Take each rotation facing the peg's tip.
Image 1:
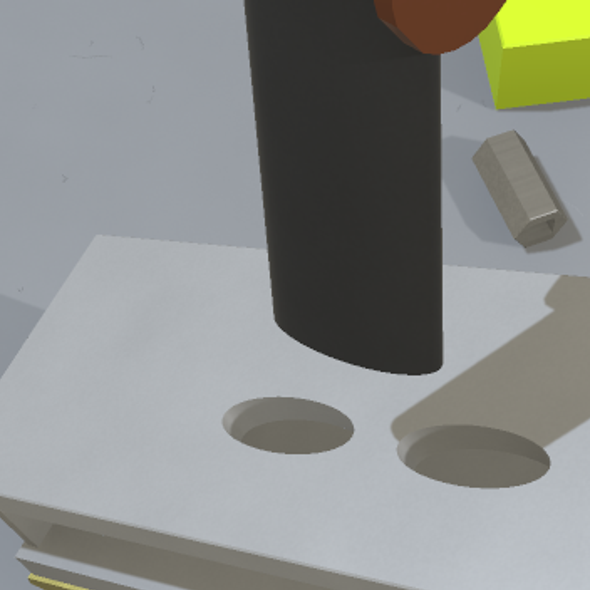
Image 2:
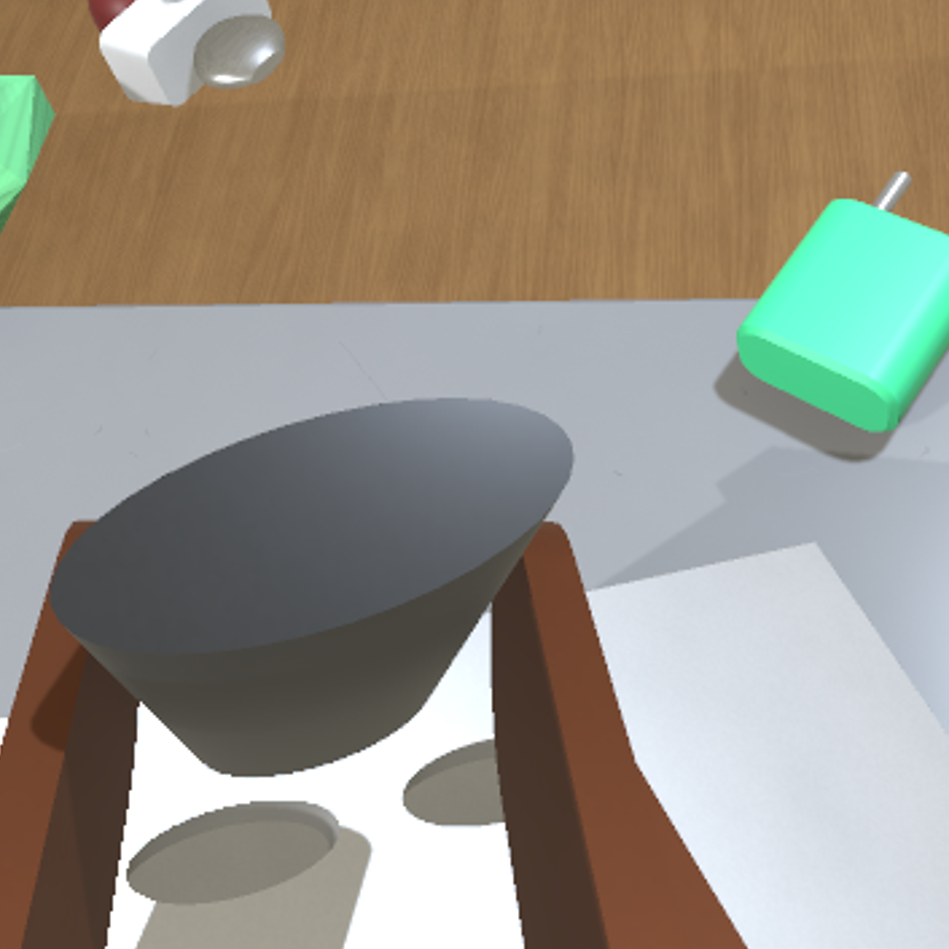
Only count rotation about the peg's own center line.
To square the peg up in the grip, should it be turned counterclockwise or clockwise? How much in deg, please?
Counterclockwise, 17.7 degrees
